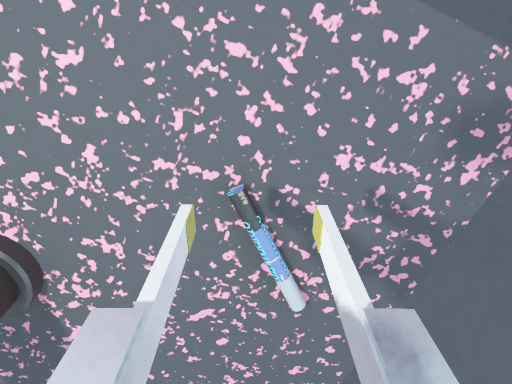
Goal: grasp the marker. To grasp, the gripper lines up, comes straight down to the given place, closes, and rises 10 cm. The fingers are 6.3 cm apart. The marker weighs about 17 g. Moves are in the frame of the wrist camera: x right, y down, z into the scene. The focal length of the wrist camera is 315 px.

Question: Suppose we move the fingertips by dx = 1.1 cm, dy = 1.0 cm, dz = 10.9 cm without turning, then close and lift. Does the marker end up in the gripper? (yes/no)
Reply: yes

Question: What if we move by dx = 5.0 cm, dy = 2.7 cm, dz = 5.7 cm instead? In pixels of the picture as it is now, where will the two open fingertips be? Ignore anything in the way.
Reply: [280, 249] and [368, 249]

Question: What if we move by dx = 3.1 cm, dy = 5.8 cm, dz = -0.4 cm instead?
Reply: [253, 330] and [374, 330]
